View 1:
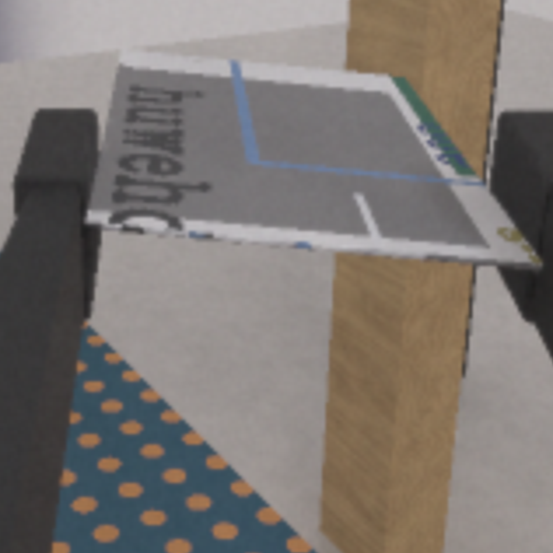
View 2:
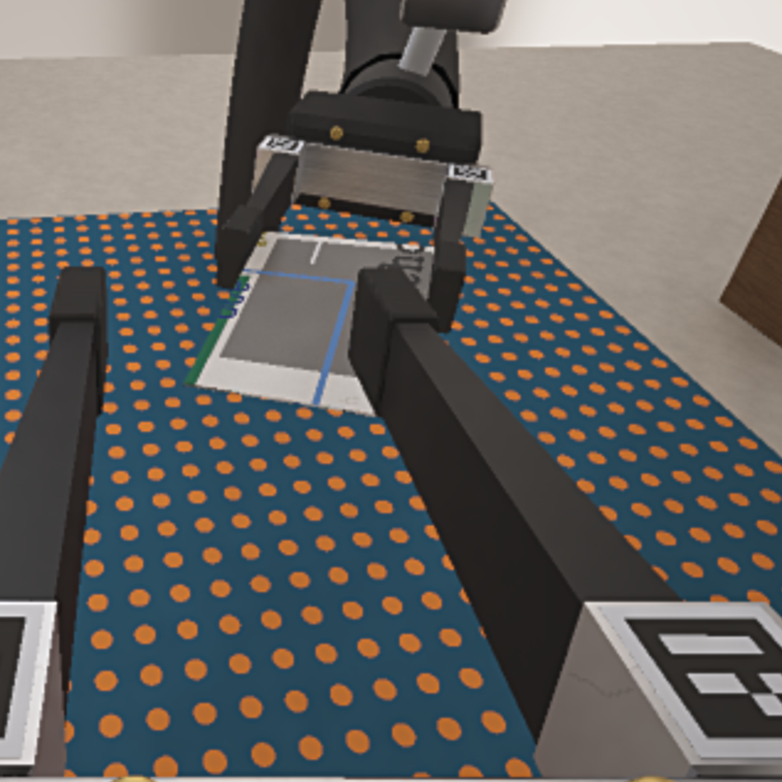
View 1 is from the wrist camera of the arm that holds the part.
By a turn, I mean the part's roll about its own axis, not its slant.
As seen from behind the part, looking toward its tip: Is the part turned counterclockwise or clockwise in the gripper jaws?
clockwise

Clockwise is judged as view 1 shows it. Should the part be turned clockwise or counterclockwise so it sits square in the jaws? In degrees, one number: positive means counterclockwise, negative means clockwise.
6
